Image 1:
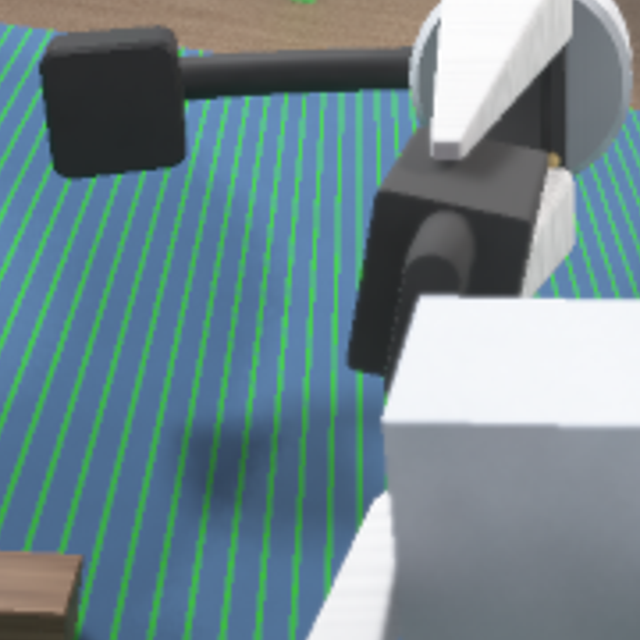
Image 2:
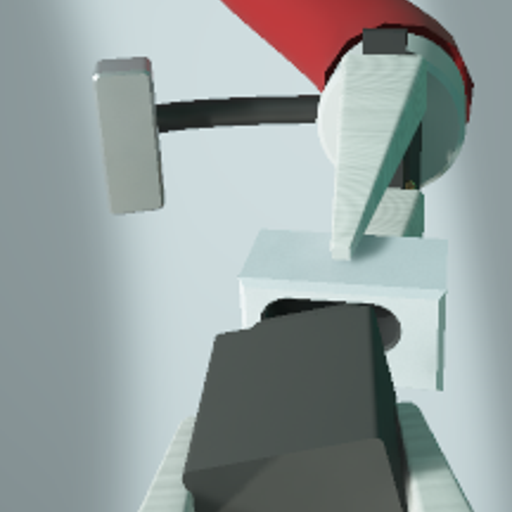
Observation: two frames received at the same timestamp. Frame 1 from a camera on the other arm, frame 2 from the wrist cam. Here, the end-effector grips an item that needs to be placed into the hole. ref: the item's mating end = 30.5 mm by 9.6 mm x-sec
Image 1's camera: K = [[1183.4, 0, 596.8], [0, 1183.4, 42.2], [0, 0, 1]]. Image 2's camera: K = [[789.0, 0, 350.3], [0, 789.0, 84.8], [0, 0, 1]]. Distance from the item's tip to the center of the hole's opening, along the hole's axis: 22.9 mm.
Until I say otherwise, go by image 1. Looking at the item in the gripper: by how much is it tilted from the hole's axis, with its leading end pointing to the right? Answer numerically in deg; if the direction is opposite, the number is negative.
-2
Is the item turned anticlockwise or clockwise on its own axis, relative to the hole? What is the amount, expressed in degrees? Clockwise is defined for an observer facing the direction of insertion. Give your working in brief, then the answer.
Across its leading end, its midline runs from (394, 329) to (448, 341)
Matched to the hole, that would run from (393, 334) to (449, 335)
So it's rolled about 12° anticlockwise
=> Anticlockwise, 12 degrees
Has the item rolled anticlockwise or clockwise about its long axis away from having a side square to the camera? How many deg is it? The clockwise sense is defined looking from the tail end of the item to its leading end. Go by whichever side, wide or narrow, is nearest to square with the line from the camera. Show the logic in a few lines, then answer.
Across its leading end, its midline runs from (394, 329) to (448, 341)
Square to the camera, that would run from (395, 325) to (447, 345)
So it's rolled about 10° clockwise
=> Clockwise, 10 degrees
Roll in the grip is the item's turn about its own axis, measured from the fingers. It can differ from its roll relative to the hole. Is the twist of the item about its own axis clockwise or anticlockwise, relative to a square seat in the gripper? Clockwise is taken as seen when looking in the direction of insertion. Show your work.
Across its leading end, its midline runs from (394, 329) to (448, 341)
Square in the fingers, that would run from (393, 334) to (449, 335)
So it's rolled about 12° anticlockwise
=> Anticlockwise
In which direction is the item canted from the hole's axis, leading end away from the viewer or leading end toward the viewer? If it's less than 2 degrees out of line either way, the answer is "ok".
Toward
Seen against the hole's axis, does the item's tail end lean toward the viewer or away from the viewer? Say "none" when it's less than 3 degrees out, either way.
Away
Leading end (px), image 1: (421, 335)
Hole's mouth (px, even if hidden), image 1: (520, 441)
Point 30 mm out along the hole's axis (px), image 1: (538, 313)
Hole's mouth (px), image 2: (330, 326)
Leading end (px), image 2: (310, 326)
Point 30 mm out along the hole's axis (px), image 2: (309, 412)
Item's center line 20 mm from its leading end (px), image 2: (306, 392)
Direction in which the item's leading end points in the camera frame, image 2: [-0.01, -0.36, 0.93]
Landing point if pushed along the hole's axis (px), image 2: (326, 268)
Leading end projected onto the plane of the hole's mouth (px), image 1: (392, 435)
